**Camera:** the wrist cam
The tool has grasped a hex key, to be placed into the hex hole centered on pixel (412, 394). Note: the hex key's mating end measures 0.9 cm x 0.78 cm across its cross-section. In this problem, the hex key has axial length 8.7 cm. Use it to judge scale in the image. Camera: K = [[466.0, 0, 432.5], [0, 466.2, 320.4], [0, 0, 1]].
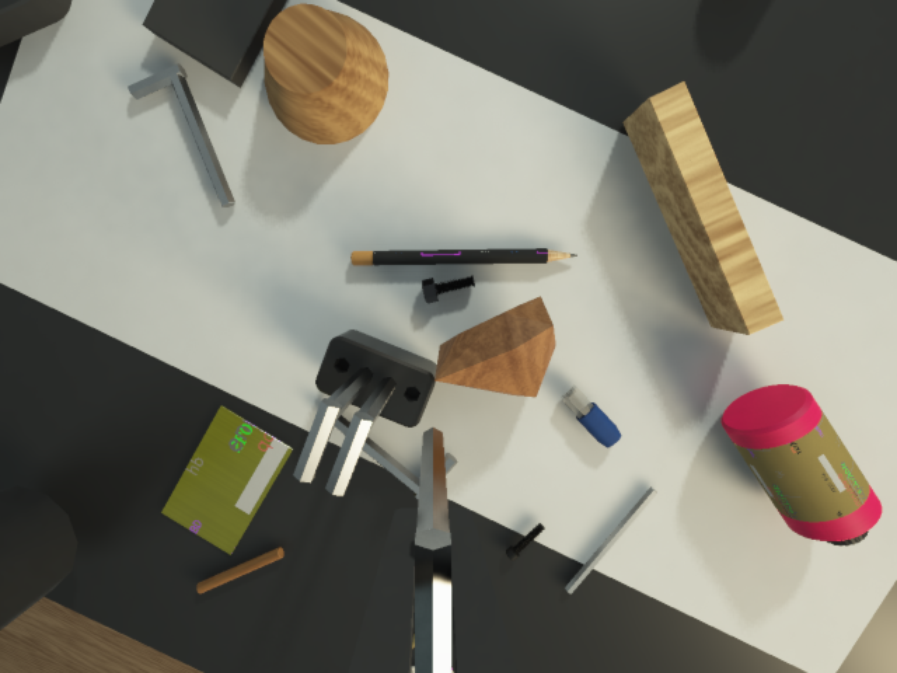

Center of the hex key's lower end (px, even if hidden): (433, 437)
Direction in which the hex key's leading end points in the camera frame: [0.00, -0.07, 1.00]
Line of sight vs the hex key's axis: 18.2°
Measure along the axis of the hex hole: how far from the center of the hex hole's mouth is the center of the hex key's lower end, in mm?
Unclear from this far: probably 60 to 87 mm. A closer look would help.
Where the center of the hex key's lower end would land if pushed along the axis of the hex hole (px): (441, 391)
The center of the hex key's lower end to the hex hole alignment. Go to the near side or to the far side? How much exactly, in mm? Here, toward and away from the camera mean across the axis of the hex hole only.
Far side, 6.4 mm
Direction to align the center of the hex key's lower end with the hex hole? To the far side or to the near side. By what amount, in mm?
Far side, 6.4 mm
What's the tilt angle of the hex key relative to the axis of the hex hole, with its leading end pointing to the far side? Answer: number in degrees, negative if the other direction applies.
2.6
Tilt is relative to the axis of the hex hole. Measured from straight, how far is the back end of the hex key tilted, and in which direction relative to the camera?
2.6°, toward the camera
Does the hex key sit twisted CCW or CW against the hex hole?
It sits twisted 21.7° CCW.
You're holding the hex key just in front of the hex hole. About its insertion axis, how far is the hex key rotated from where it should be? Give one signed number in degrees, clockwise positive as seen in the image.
-21.7°
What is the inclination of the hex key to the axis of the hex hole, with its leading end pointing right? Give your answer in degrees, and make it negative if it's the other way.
-3.1
